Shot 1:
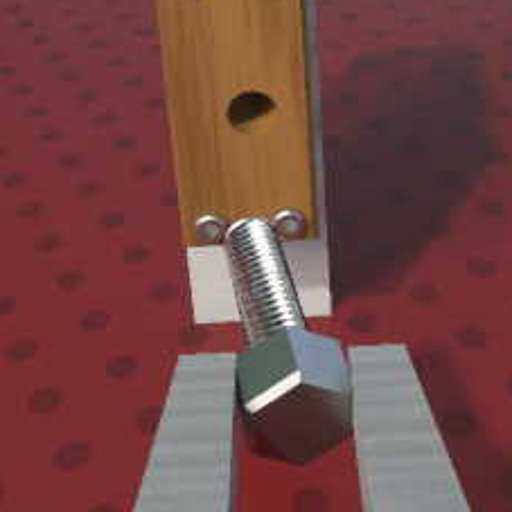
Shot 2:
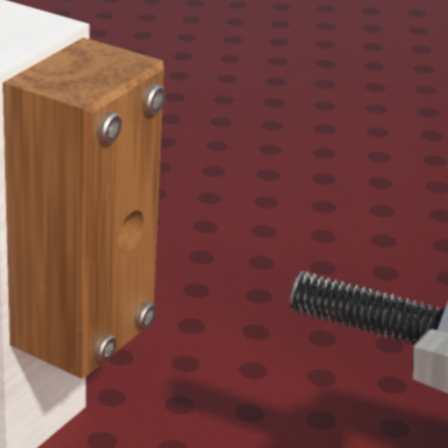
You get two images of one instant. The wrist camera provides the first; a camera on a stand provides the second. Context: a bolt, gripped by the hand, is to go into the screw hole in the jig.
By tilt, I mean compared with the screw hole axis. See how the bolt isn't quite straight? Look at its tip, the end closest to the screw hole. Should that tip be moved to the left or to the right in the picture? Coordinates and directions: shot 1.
Right
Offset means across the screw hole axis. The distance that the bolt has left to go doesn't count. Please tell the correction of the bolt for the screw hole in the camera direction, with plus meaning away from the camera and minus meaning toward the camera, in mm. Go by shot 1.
+1.0 mm
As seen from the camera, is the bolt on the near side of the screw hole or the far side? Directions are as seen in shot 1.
near
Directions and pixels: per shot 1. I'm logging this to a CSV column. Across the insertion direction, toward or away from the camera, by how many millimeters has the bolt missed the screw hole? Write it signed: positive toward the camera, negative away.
1.0
